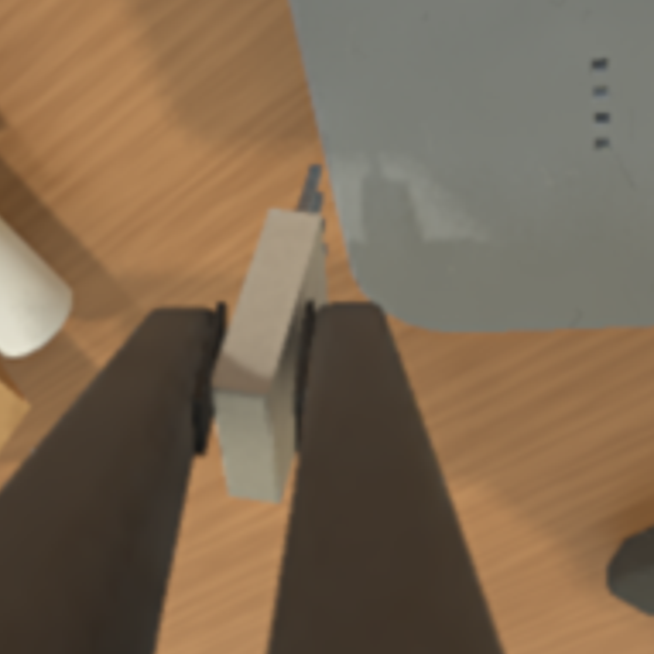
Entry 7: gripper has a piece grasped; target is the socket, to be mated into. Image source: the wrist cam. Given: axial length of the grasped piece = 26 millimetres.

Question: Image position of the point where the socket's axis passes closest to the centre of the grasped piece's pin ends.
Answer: x=608, y=206
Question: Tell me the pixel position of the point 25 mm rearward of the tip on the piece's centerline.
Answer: x=249, y=437
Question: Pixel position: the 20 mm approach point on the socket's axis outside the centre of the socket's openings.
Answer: x=612, y=261
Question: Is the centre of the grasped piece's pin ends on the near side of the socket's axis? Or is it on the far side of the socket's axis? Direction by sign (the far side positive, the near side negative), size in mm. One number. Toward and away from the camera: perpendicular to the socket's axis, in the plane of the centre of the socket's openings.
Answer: 1.8
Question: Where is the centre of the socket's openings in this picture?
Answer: x=601, y=106
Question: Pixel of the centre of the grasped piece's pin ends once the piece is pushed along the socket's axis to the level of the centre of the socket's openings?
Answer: x=333, y=110
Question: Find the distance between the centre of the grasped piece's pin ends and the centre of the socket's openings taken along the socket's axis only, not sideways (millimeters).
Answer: 13.4 mm
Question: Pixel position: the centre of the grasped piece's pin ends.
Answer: x=319, y=208
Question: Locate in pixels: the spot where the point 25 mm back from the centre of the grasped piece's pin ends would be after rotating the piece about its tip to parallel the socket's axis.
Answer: x=287, y=440
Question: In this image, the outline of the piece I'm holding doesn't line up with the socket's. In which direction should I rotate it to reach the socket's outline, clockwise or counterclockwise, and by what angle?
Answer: Counterclockwise, 7°.
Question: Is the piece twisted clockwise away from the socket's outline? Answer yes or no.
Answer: Yes
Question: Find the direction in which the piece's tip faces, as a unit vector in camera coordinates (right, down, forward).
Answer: [0.16, -0.67, 0.72]
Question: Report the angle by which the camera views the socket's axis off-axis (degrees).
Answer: 43°
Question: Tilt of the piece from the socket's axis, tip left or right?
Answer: right
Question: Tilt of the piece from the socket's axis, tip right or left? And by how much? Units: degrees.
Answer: right, 7°
